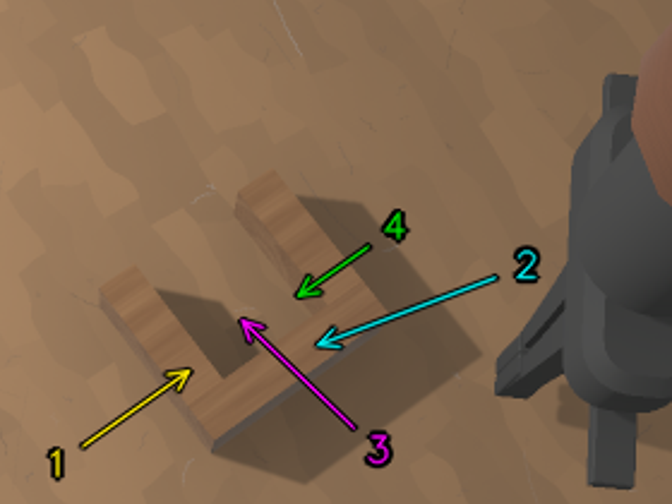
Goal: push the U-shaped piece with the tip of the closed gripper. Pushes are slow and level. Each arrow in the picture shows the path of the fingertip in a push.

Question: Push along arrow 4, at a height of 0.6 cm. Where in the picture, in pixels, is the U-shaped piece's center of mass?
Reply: (252, 325)

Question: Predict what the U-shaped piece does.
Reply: It slides along with almost no turn.
